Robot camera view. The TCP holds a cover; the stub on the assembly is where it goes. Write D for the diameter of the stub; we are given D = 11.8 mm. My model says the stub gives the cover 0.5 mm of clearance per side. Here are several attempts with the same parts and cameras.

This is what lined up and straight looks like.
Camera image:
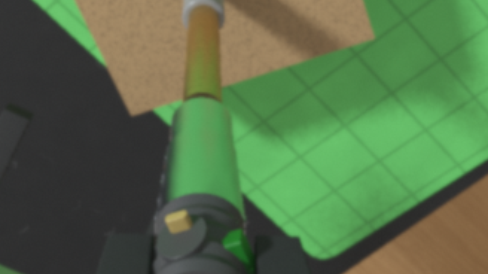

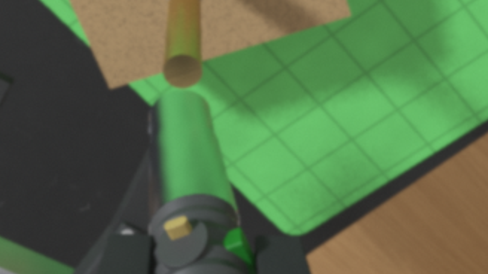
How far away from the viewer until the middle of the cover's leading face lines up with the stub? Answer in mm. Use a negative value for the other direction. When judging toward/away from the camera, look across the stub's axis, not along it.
-4.6

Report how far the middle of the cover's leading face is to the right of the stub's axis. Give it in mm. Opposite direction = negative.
-0.4

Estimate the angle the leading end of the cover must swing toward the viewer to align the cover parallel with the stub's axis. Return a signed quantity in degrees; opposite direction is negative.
-3

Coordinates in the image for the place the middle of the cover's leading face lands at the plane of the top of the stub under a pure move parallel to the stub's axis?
(180, 84)

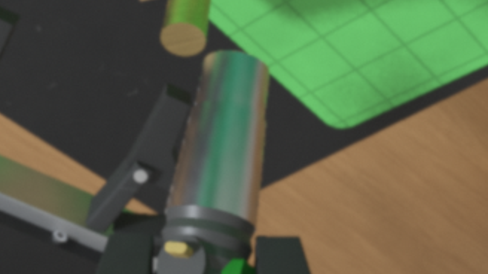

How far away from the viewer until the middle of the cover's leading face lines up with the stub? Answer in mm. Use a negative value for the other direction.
-3.3

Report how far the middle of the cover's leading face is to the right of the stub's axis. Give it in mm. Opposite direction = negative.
14.7

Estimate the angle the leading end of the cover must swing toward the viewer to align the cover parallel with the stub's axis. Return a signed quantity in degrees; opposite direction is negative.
-16

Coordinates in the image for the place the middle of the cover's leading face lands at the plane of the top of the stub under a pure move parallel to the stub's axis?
(237, 55)

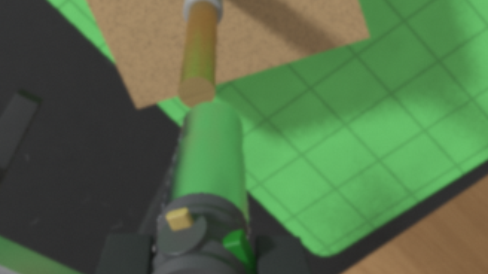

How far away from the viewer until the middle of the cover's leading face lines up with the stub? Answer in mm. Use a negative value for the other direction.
2.7

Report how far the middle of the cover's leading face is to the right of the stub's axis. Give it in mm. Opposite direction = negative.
5.3

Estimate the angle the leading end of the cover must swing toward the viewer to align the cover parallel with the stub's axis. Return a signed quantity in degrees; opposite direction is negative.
1

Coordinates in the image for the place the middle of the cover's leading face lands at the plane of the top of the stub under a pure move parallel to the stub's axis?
(213, 86)

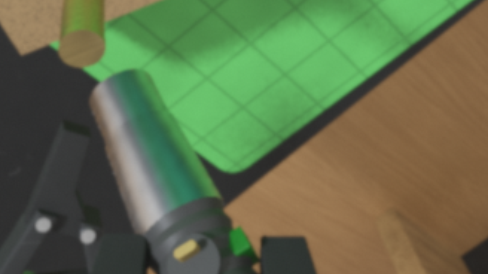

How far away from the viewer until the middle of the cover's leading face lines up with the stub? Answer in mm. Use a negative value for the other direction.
-11.2

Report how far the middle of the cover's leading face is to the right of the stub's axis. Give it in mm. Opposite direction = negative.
9.8

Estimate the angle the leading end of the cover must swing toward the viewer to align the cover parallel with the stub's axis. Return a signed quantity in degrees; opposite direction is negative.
-14

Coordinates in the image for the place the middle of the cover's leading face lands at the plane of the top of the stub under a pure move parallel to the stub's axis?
(120, 82)

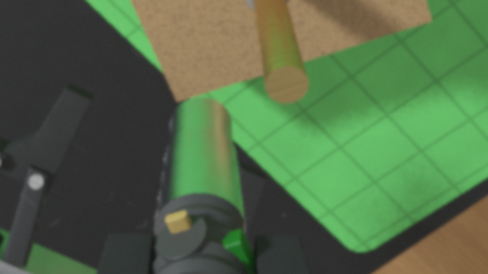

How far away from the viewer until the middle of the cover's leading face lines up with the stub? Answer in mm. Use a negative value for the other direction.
-10.0

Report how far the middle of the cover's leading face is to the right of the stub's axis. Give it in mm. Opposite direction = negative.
-24.6

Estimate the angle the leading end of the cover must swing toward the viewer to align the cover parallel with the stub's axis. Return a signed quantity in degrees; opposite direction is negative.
0

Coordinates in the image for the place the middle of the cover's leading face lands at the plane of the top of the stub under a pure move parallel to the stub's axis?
(201, 122)

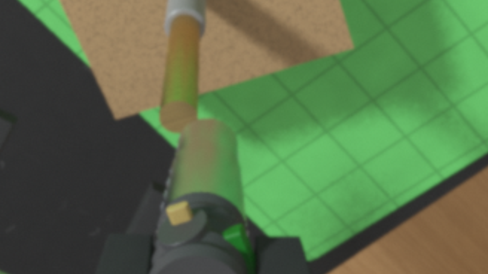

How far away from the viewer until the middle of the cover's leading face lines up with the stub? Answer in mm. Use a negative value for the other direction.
0.0

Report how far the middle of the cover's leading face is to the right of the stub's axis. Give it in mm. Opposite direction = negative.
9.0

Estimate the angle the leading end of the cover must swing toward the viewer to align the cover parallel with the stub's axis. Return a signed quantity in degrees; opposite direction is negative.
9

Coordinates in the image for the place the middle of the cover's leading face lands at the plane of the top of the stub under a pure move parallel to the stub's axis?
(207, 118)

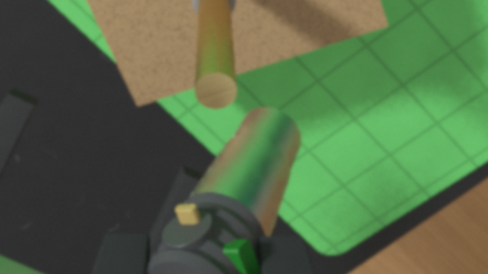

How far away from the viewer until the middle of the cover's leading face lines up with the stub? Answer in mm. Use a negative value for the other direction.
-12.0

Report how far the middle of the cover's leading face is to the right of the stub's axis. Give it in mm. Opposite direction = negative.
14.4

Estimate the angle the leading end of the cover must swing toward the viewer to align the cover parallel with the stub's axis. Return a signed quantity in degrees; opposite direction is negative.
3

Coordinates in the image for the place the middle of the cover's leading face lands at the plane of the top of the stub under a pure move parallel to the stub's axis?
(269, 123)
